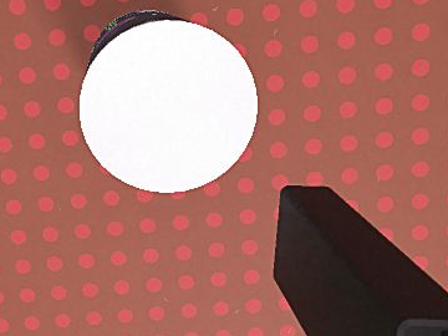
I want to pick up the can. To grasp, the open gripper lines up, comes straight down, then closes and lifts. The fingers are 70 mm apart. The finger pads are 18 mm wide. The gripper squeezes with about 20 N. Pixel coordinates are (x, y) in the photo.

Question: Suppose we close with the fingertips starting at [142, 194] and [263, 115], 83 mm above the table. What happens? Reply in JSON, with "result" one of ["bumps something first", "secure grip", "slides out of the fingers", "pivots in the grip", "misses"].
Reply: {"result": "slides out of the fingers"}
